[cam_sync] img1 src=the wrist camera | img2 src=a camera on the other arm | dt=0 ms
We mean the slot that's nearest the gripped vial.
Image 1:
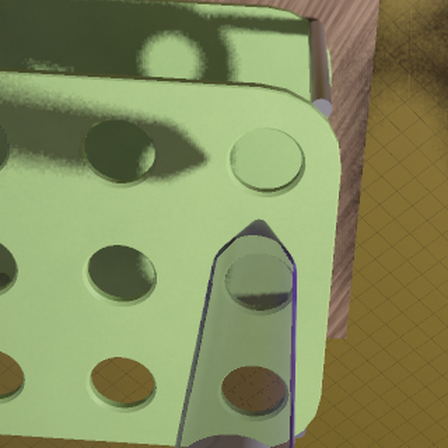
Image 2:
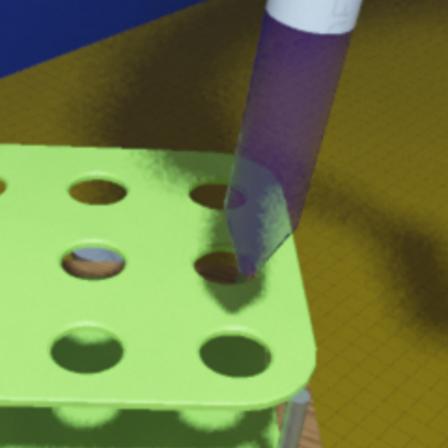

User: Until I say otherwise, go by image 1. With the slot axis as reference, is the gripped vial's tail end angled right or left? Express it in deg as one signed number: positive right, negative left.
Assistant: -1

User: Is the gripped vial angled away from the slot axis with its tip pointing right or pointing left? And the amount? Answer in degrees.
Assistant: Right, 1°

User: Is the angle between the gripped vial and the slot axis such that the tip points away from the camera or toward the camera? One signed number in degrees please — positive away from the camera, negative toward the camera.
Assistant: 5

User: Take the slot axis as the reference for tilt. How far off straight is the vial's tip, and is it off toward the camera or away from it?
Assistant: 5°, away from the camera

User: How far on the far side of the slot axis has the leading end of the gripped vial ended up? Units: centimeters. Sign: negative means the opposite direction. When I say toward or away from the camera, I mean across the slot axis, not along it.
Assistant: -0.01
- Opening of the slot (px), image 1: [265, 163]
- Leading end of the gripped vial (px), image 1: [259, 228]
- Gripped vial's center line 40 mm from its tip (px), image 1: [240, 395]
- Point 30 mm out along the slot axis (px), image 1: [258, 255]
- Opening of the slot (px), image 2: [235, 350]
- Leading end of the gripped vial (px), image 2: [247, 270]
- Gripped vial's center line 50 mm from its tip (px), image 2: [305, 36]
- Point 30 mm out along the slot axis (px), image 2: [251, 241]
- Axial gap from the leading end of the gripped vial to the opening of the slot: 2.25 cm
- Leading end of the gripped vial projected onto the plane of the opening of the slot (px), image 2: [236, 350]
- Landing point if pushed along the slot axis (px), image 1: [264, 162]
